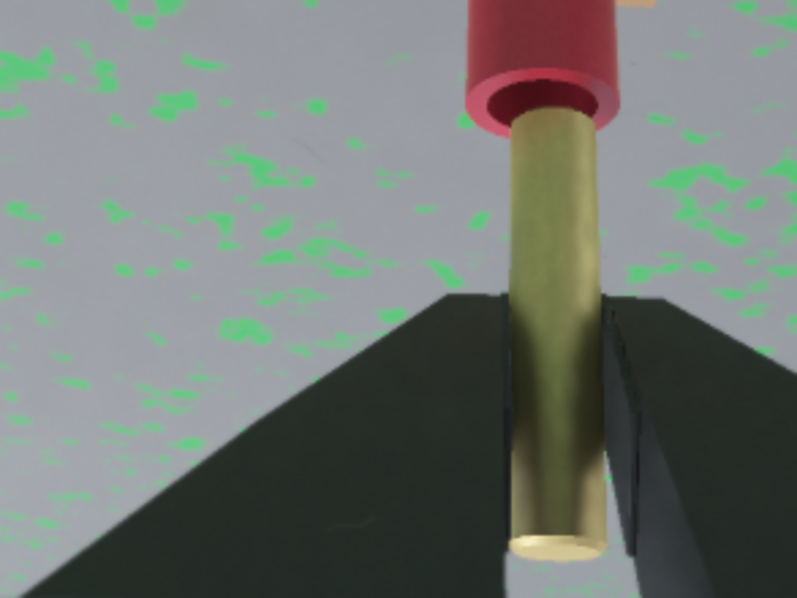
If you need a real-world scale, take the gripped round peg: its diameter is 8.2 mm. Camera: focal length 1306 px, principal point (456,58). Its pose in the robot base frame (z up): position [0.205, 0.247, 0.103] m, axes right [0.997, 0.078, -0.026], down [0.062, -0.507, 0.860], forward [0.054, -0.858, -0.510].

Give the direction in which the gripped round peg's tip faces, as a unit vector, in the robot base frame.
[0.00, 0.00, -1.00]

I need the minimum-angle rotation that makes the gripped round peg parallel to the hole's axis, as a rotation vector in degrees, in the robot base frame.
[0, 0, 0]

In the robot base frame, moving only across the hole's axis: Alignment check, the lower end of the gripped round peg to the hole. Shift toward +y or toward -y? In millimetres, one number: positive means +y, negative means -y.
0.6

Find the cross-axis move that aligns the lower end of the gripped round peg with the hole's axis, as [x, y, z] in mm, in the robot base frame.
[-1.1, 0.6, 0.0]

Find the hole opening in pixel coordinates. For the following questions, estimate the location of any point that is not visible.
(542,106)

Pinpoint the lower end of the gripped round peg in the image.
(553,123)

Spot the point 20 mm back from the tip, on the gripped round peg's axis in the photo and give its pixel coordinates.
(554,322)

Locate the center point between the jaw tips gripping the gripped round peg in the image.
(553,349)

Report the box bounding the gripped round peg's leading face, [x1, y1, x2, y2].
[516, 105, 589, 140]

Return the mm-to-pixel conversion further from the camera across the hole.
5.0

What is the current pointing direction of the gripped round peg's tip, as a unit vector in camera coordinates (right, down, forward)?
[0.03, -0.86, 0.51]

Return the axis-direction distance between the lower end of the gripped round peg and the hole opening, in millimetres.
1.4 mm

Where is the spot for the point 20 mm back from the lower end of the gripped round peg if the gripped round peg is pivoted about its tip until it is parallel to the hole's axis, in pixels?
(555,322)

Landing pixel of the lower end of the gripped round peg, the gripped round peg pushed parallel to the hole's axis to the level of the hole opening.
(552,110)
